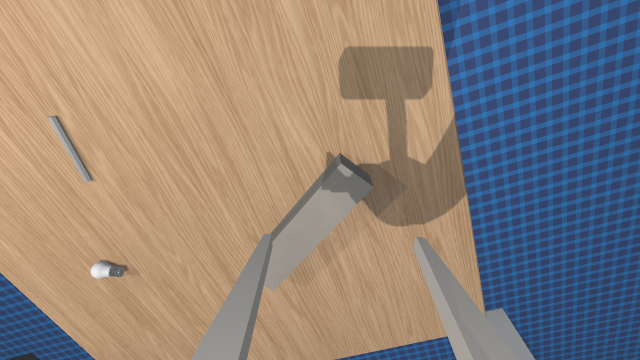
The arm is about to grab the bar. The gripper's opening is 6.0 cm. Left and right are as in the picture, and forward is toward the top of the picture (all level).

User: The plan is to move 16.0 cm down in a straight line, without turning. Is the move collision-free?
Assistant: Yes
